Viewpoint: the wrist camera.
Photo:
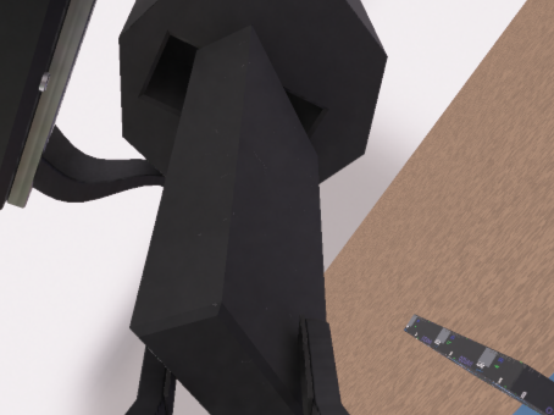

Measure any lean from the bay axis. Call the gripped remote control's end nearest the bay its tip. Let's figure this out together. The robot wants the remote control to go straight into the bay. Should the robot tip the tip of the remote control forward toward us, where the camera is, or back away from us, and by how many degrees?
Back away from us, 5 degrees.

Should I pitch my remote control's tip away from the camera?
Yes.

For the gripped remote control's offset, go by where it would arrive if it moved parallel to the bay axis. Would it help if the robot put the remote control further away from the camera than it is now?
Yes

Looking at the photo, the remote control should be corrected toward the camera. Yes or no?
No

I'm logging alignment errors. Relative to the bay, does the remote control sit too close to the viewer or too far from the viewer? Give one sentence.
It sits too close to the viewer.

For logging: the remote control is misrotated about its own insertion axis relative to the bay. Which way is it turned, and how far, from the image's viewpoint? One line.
clockwise 36 degrees

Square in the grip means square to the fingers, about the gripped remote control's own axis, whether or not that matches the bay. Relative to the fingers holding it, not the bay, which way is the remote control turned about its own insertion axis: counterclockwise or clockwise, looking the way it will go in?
Counterclockwise

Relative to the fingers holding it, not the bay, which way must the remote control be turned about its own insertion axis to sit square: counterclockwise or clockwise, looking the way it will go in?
Clockwise

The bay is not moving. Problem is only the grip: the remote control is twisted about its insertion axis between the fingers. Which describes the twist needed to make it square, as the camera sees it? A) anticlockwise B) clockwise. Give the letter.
B

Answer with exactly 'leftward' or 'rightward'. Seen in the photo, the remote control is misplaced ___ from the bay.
rightward

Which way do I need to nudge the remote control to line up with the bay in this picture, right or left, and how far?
Left, 7.3 mm

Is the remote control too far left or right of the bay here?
right

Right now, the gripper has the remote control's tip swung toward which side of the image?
Right

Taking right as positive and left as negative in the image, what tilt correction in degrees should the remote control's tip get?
-3°
